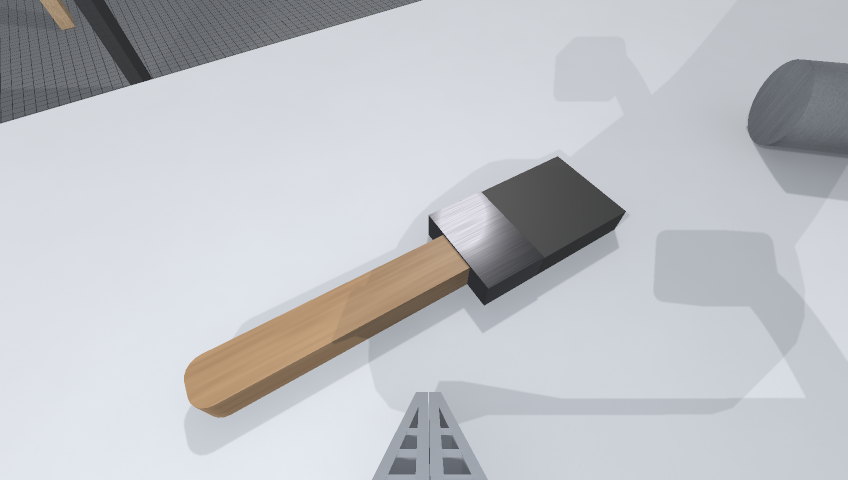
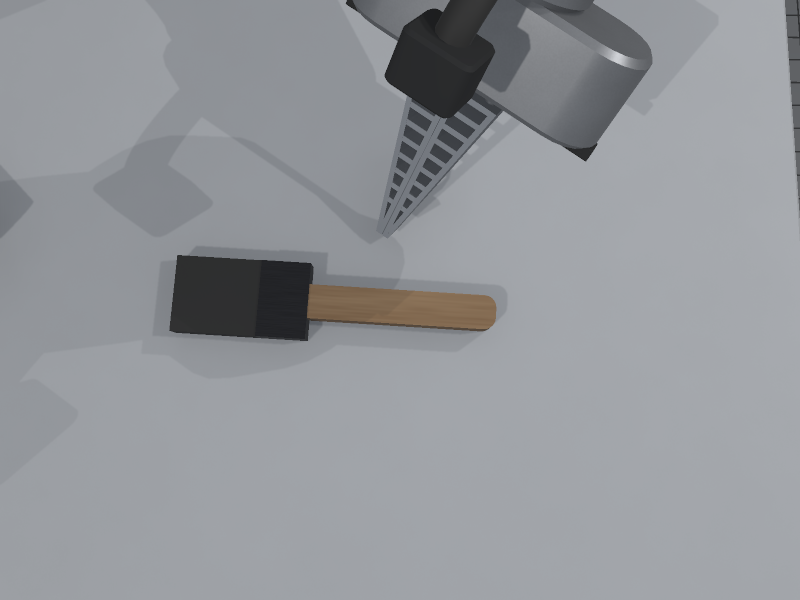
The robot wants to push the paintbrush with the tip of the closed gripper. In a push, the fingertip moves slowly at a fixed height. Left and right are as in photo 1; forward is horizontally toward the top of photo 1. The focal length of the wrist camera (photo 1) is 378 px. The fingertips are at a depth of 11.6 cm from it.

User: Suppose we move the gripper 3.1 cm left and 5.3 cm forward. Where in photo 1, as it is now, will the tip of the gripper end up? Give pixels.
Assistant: [347, 266]

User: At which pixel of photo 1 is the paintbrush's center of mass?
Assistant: [456, 258]

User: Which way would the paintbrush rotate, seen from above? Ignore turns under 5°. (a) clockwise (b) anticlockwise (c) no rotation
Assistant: a

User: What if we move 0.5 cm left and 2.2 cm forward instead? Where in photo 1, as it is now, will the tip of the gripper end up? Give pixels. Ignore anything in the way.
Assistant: [413, 342]
